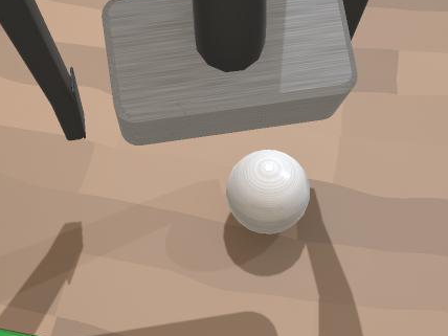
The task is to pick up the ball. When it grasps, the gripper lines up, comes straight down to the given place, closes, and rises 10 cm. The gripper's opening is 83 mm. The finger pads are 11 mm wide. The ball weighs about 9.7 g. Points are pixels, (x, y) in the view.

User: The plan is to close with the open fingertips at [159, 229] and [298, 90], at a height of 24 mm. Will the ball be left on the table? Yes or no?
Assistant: Yes
